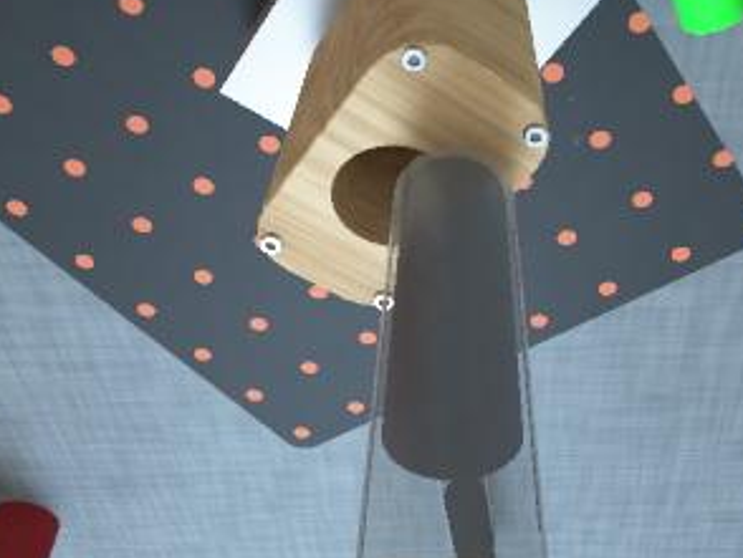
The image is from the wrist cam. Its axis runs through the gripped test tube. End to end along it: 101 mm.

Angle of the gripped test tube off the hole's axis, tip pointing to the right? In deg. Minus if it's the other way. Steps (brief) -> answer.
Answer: Tip at (453, 193)
50 mm back along its center line: (452, 401)
If it were straight, that would be at (452, 401)
The difference has a component of 0.0 px to the left
At about 6.91 px/mm, that's 0.0 / 6.91 = 0.0 mm
Its tail end leans asin(0.0 / 50) = 0° that way
So: 0

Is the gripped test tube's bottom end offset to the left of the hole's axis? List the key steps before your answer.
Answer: Tip at (453, 193), hole at (394, 198)
Gap along the axis ≈ 1.7 mm
Pushed straight in, it lands at (453, 187)
Its miss has a component of 58.5 px to the right
Scale that way ≈ 5.06 px/mm
Offset = 58.5 / 5.06 = 11.6 mm
So: no

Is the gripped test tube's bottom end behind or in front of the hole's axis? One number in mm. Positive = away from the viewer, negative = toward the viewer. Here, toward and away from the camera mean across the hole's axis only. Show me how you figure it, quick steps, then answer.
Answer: Tip at (453, 193), hole at (394, 198)
Gap along the axis ≈ 1.7 mm
Pushed straight in, it lands at (453, 187)
Its miss has a component of 13.5 px toward the viewer
Scale that way ≈ 4.04 px/mm
Offset = 13.5 / 4.04 = 3.3 mm
So: -3.3

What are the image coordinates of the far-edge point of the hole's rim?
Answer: (393, 246)

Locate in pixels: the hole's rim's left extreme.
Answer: (330, 194)

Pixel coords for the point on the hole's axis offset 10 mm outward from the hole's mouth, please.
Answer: (391, 230)

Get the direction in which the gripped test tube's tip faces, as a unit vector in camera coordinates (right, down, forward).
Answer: [0.00, -0.57, 0.82]

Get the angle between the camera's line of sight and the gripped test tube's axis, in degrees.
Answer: 37 deg
